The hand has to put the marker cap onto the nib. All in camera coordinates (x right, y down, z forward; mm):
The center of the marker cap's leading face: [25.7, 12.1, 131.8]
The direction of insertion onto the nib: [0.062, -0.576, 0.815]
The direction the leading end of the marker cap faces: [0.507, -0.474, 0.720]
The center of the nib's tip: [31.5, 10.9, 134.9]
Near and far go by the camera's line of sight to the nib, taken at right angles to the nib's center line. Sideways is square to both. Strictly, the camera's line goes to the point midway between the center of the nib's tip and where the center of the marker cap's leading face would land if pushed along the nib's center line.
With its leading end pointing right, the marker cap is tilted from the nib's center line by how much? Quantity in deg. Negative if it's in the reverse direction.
25.6

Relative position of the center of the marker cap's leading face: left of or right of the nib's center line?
Left

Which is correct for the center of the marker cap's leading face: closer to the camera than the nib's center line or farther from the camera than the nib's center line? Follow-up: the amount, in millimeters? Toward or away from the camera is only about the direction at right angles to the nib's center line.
Closer, 2 mm

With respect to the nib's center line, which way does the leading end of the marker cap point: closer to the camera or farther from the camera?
Farther
